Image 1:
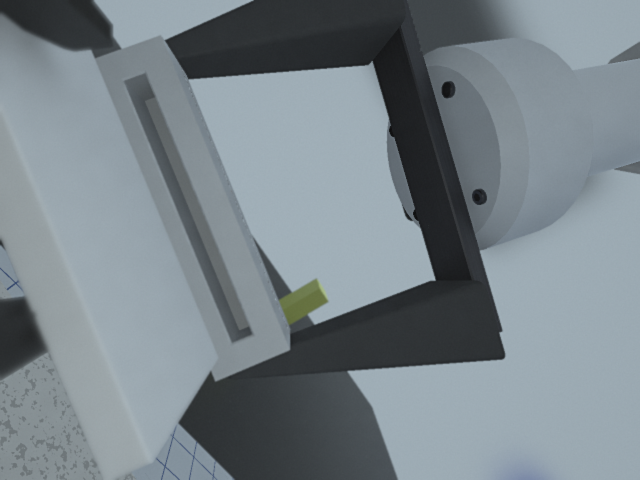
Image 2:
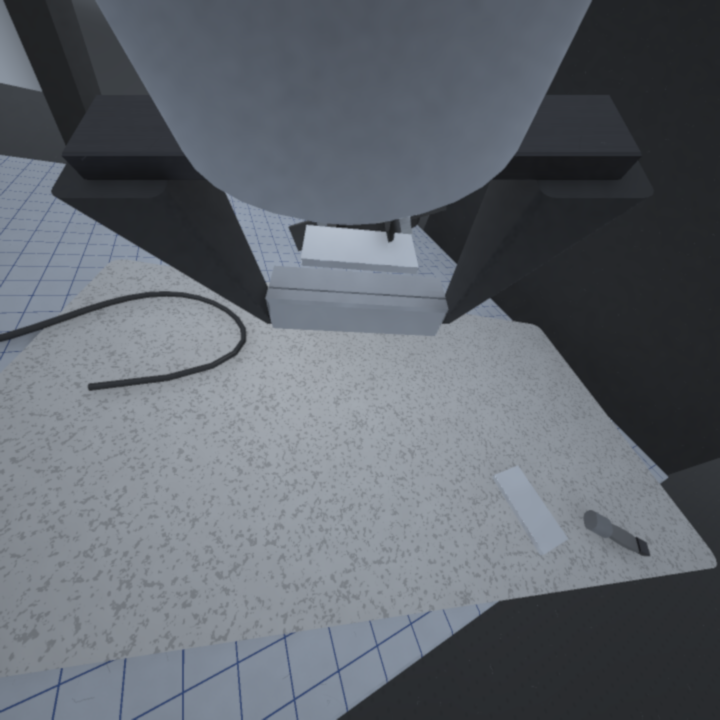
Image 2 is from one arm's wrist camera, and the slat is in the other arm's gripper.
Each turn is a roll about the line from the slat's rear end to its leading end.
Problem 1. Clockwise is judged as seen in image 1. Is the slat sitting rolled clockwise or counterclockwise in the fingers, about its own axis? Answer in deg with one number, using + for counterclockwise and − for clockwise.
22
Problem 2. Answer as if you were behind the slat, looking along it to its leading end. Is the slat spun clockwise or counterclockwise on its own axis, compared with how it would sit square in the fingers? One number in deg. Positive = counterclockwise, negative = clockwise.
22
